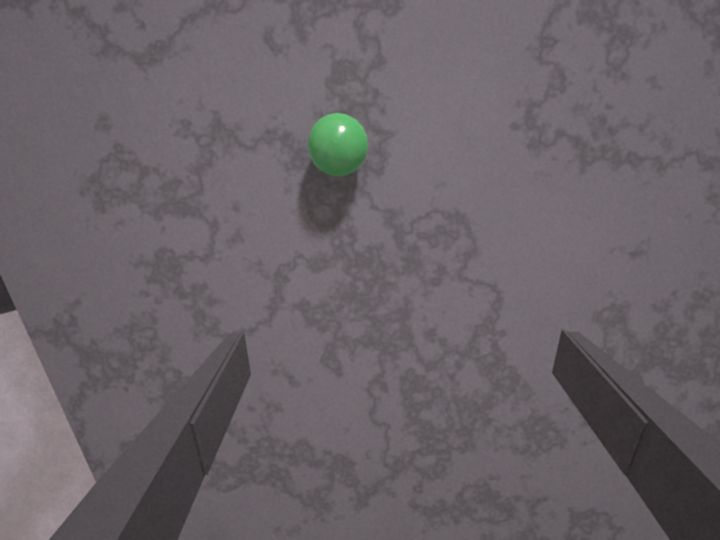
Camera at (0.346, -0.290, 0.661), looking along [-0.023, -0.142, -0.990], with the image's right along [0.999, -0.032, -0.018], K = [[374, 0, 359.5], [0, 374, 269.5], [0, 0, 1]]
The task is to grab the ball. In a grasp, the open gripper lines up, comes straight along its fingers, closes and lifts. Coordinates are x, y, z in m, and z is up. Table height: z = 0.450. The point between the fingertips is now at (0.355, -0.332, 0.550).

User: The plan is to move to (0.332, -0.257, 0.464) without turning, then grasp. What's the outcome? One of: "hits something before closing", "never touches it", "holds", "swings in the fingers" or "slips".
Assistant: holds

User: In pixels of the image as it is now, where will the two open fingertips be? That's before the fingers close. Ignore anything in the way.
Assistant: (244, 153) and (430, 150)
